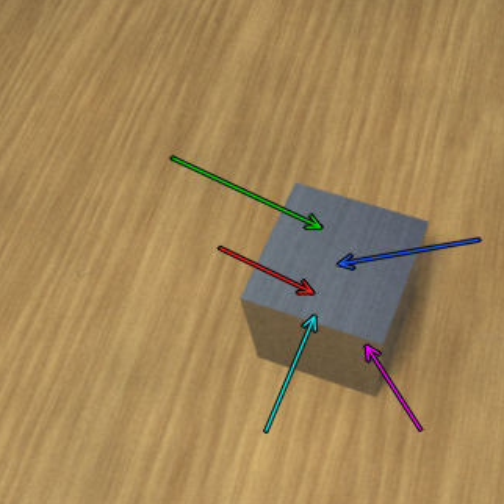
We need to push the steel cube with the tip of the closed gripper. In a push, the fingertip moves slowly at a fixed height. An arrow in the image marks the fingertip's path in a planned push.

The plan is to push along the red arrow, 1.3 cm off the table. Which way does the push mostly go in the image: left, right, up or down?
right

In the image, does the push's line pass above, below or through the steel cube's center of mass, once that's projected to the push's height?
Through it

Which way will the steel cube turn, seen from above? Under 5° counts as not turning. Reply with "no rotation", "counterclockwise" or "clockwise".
no rotation
